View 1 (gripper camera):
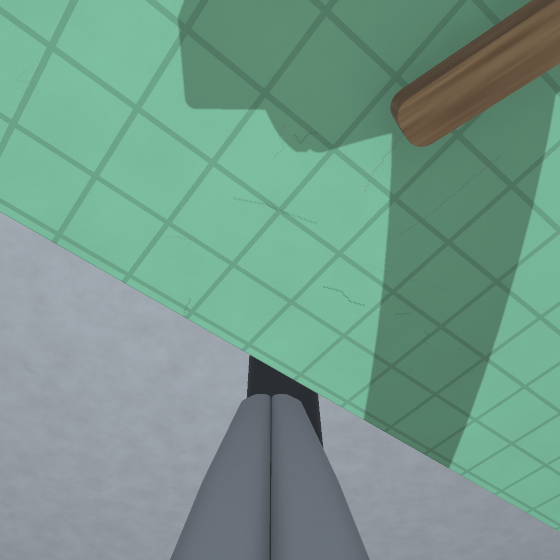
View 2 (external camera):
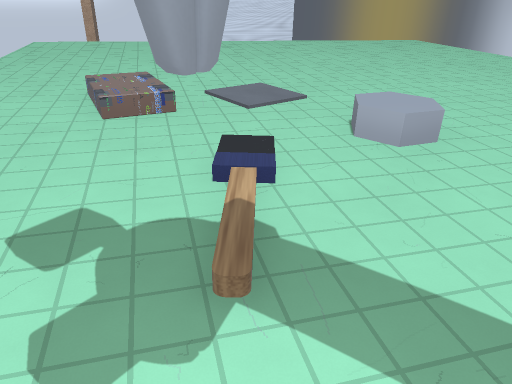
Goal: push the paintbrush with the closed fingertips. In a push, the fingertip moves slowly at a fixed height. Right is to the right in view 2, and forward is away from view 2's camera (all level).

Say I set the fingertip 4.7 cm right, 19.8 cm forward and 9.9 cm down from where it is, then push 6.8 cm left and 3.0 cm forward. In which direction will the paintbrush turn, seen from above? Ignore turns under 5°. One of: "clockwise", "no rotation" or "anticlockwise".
anticlockwise
